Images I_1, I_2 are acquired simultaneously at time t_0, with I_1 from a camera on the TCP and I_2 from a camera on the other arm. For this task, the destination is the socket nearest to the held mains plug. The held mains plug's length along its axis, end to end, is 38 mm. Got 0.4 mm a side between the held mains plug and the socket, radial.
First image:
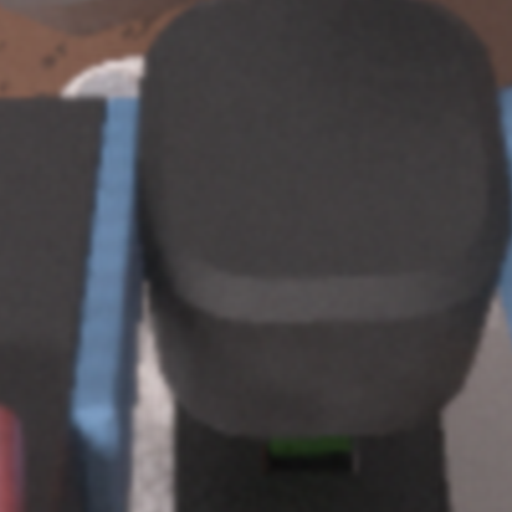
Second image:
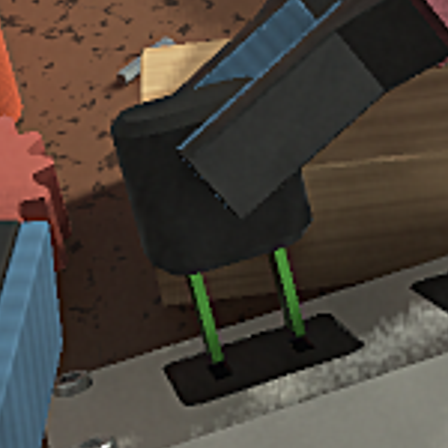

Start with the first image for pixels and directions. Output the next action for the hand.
It's lined up and straight, so push it straight in.
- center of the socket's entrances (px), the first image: (305, 381)
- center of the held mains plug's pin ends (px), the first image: (305, 369)
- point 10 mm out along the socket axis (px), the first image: (309, 331)
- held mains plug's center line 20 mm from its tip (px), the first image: (313, 259)
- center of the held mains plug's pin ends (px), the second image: (256, 344)
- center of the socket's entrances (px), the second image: (260, 356)
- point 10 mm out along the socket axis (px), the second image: (244, 294)
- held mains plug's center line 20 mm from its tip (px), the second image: (222, 217)
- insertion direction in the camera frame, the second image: [0.24, 0.95, 0.21]
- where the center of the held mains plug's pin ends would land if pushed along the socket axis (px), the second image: (259, 357)
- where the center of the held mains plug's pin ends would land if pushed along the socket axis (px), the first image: (304, 379)

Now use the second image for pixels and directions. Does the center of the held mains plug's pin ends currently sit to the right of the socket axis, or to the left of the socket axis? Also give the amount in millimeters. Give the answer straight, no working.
left, 0.2 mm
